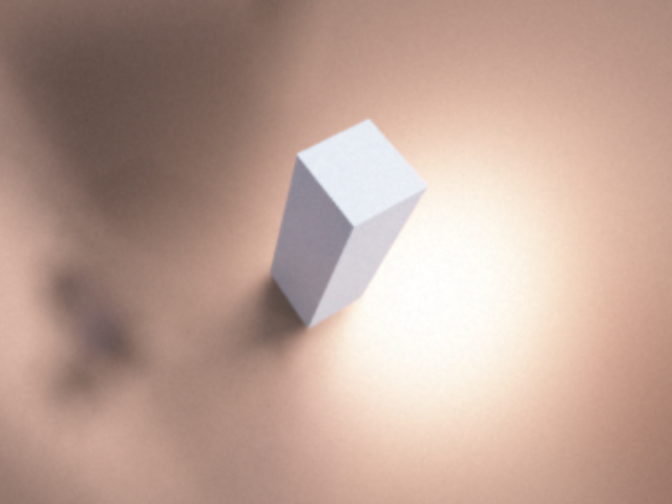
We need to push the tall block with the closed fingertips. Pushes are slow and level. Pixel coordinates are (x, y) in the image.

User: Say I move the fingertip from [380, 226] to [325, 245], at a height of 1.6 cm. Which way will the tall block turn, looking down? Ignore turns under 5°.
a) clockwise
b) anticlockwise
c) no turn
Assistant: b

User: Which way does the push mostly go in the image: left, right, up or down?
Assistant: left
